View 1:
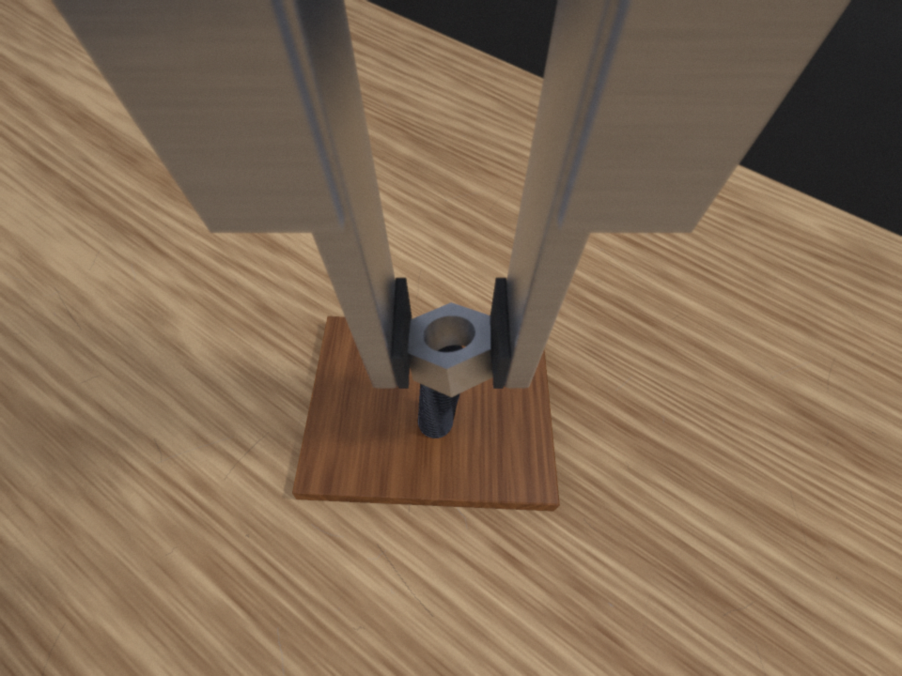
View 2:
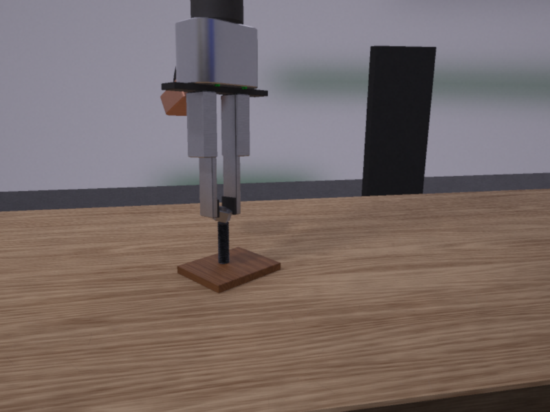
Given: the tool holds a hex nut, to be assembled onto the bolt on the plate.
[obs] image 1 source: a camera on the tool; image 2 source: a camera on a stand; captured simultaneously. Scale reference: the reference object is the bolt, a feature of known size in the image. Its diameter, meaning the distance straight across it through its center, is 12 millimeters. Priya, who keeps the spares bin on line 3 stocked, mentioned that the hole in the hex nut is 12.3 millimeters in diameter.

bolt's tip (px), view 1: (445, 356)
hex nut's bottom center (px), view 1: (453, 362)
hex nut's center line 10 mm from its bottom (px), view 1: (449, 334)
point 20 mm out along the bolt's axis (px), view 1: (451, 311)
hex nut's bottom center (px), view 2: (219, 218)
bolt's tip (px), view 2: (223, 222)
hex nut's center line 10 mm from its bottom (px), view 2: (221, 209)
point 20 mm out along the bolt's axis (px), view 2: (222, 202)
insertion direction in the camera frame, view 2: [-0.01, 0.96, 0.27]
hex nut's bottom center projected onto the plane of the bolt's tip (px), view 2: (219, 221)
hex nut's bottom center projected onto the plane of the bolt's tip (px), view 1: (452, 369)

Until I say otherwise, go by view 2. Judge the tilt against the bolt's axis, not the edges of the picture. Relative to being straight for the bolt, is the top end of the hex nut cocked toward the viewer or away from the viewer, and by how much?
Toward the viewer, 2.4°

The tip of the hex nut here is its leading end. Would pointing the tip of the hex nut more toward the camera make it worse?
No

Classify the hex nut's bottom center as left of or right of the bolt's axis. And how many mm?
left, 3.8 mm

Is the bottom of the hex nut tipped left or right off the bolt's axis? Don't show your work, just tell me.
left

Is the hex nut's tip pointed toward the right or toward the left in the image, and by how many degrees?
Toward the left, 16.3°

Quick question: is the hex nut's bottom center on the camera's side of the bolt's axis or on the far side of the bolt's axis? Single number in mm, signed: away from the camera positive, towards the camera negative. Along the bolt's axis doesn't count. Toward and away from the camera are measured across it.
+1.5

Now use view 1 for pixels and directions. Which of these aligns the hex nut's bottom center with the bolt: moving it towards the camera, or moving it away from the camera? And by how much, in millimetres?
away, 3.3 mm
